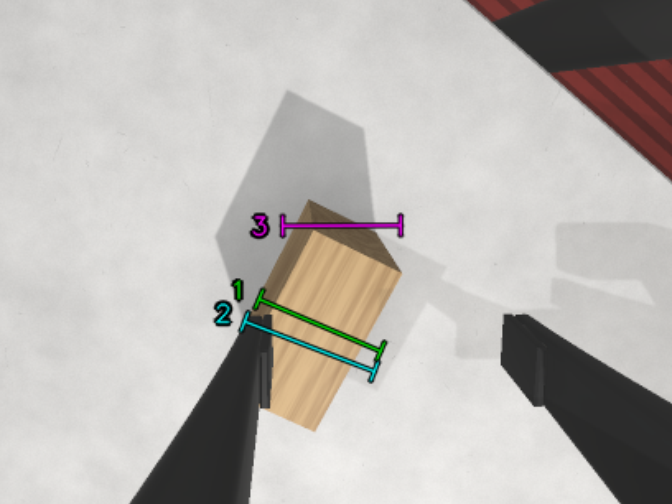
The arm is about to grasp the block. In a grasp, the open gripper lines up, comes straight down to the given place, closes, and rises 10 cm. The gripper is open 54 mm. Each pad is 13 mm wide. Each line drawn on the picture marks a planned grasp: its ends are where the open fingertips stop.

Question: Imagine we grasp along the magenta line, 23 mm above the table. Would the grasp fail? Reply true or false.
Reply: true
